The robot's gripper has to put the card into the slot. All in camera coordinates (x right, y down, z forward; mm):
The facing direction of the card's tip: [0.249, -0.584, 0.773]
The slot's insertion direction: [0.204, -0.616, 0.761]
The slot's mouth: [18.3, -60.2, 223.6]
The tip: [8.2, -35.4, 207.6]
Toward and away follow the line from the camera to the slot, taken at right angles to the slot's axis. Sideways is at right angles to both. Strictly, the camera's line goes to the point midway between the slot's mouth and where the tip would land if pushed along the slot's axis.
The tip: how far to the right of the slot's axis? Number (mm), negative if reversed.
-1.5
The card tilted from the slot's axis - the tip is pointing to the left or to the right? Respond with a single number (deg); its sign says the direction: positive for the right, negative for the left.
3
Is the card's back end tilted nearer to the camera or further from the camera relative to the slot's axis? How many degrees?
1° nearer
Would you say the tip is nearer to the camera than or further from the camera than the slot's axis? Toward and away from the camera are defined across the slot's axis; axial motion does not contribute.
Further
